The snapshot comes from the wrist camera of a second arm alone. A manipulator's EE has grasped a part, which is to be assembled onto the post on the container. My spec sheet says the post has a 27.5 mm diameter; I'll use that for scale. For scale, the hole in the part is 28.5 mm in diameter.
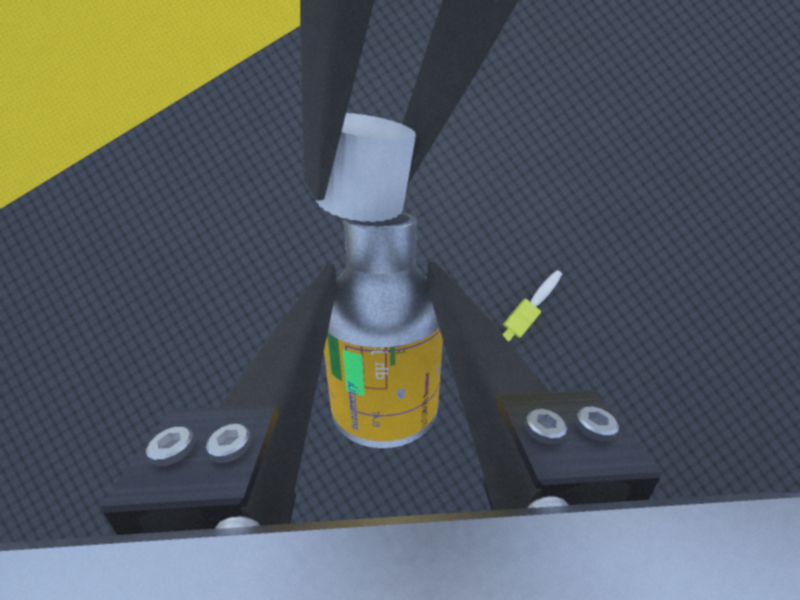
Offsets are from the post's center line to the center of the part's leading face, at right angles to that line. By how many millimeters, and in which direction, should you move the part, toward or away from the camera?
9.6 mm toward the camera

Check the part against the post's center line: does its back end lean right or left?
right

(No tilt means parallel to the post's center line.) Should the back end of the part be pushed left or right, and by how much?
Left, 8°

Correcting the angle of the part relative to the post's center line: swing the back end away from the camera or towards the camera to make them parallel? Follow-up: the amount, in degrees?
11° away
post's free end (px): (380, 218)
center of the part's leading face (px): (360, 202)
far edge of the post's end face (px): (379, 210)
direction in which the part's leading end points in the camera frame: [-0.16, 0.78, 0.61]
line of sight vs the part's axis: 67°
